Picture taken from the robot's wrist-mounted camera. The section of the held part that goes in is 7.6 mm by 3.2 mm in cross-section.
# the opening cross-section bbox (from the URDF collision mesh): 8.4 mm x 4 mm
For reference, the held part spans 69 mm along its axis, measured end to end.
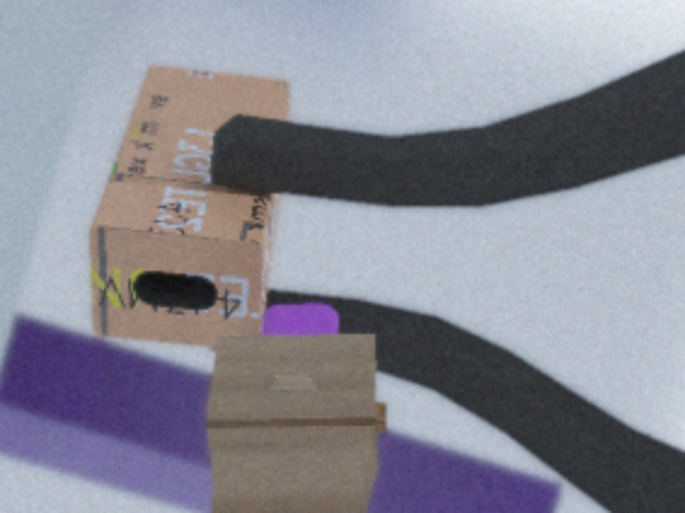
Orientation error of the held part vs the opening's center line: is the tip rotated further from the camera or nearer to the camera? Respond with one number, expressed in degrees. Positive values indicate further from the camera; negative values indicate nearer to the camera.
1.3
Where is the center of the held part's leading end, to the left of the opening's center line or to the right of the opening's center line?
Right
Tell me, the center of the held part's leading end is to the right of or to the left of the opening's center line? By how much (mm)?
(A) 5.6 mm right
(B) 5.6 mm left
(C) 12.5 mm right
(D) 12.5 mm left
C
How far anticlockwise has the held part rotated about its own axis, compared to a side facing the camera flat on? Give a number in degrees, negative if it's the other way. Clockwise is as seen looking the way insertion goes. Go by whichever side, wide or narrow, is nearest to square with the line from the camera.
5.8
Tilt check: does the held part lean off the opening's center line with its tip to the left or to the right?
Left
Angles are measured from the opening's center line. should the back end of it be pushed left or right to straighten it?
left
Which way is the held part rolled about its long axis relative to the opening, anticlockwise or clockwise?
Anticlockwise
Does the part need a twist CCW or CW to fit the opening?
It needs a 6.4° twist CW.
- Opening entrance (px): [175, 290]
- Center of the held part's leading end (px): [300, 317]
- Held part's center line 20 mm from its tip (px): [294, 430]
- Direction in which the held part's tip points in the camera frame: [-0.04, -0.65, 0.76]
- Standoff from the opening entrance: 1.0 mm
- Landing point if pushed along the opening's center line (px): [301, 312]
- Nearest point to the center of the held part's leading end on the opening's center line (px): [174, 296]
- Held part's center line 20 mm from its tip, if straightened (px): [285, 432]
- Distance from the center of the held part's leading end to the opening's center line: 12.5 mm
